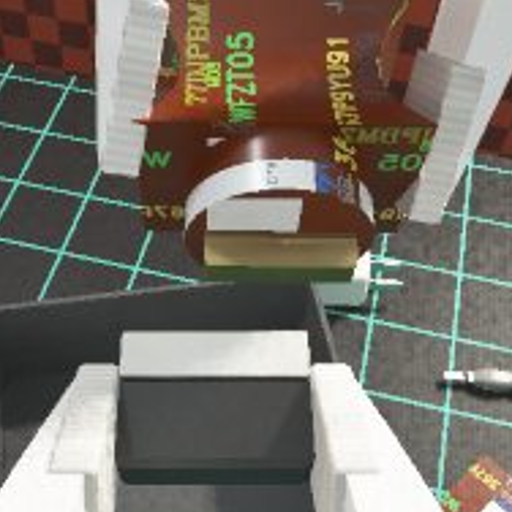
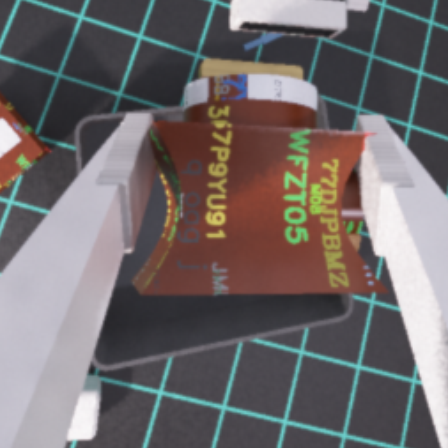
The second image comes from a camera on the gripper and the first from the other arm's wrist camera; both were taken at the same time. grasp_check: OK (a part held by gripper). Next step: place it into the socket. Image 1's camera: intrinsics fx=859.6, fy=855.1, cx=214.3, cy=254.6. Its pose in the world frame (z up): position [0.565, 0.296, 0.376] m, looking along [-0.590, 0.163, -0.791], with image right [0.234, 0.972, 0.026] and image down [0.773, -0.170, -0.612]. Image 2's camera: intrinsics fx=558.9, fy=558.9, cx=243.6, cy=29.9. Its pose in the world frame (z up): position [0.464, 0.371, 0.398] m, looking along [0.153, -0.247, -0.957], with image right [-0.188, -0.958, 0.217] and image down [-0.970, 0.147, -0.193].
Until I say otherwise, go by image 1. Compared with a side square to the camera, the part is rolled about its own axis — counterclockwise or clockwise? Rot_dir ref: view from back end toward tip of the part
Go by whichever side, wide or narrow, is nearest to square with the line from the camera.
counterclockwise
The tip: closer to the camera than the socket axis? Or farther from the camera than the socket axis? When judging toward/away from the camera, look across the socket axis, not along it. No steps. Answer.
closer
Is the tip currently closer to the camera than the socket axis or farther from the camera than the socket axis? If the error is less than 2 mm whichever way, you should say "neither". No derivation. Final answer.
closer
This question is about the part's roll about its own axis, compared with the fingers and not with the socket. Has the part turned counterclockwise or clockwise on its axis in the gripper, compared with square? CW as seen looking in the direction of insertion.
clockwise
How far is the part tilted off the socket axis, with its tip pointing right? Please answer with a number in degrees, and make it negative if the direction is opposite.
-1
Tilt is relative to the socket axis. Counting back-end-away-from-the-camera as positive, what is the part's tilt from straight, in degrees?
-4 degrees
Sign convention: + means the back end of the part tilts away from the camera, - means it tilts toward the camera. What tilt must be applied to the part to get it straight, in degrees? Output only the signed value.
+4
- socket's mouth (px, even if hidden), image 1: (214, 345)
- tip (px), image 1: (280, 274)
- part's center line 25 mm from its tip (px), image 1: (276, 162)
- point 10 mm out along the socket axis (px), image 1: (214, 296)
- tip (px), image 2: (250, 65)
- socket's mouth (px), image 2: (287, 29)
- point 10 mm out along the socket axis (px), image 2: (288, 62)
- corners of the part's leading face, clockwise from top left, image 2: (205, 58), (300, 66), (292, 72), (201, 65)
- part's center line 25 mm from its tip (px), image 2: (250, 158)
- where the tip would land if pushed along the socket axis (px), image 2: (251, 22)
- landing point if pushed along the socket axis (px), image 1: (283, 336)
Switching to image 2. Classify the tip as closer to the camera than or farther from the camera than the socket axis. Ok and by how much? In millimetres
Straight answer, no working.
6.8 mm closer
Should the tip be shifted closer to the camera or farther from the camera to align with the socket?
farther
